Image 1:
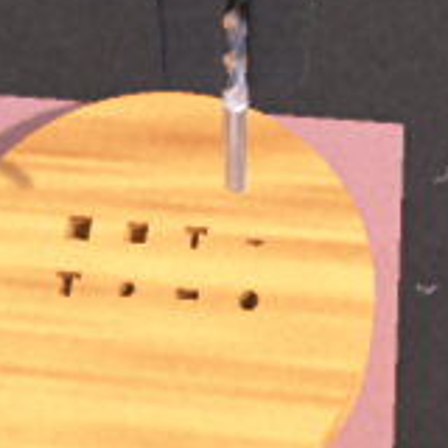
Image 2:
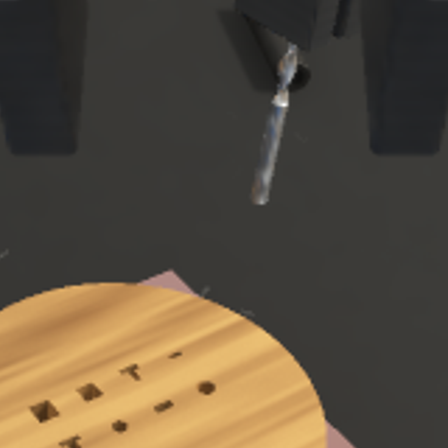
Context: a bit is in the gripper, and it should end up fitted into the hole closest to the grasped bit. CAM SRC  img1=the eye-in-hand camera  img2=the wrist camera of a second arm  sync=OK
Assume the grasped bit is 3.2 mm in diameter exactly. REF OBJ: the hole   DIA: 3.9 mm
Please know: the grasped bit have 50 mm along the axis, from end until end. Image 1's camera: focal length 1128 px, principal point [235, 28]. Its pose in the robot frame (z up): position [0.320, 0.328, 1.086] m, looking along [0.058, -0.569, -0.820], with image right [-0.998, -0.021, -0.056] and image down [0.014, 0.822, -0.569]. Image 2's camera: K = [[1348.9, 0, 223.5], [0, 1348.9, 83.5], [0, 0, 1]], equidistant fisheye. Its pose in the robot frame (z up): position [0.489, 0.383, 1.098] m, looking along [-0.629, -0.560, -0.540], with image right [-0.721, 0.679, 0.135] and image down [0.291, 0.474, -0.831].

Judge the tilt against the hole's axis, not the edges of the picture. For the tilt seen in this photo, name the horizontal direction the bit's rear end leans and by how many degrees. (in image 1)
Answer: Right, 3°
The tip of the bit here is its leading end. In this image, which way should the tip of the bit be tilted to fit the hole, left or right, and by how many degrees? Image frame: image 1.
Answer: Right, 3 degrees
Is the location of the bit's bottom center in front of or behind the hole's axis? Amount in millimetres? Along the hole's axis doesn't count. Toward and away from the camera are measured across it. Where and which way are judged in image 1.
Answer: In front, 4 mm
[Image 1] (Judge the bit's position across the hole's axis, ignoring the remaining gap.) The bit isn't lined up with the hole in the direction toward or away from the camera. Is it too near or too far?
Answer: Too near
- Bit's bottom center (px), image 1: [234, 184]
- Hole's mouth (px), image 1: [247, 299]
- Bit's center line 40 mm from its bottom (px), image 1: [234, 17]
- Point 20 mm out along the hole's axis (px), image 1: [242, 255]
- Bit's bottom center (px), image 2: [258, 200]
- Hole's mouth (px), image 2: [205, 387]
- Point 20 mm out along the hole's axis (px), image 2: [218, 321]
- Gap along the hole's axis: 54 mm
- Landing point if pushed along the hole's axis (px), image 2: [220, 396]
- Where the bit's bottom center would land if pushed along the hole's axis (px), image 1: [251, 320]
